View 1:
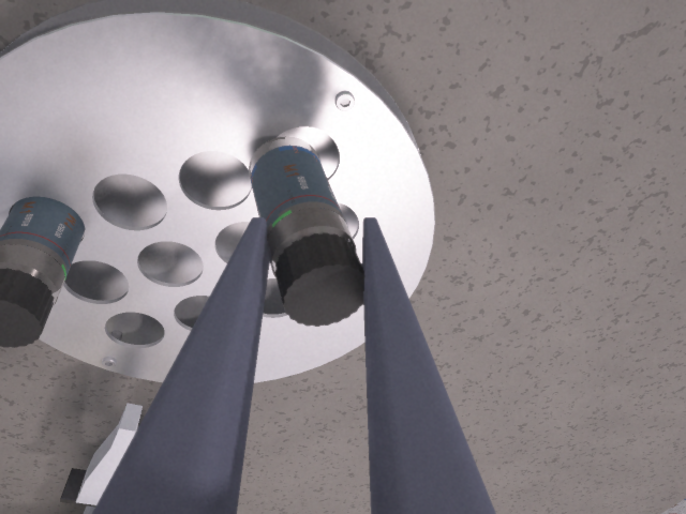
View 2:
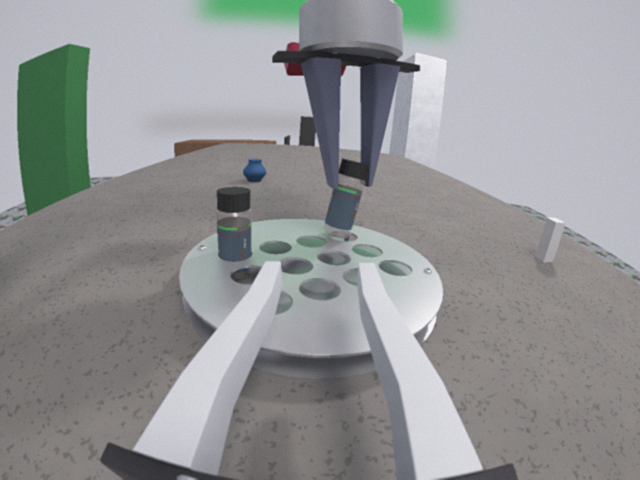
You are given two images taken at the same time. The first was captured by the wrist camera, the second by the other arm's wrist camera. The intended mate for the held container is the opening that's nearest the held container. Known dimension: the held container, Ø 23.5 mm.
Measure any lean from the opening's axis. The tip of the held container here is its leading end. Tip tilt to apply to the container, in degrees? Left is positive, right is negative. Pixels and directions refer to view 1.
-10°
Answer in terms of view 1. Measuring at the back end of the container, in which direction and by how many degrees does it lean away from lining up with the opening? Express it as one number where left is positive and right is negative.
-10°
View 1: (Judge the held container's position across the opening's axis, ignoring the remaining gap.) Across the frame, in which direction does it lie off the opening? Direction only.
left
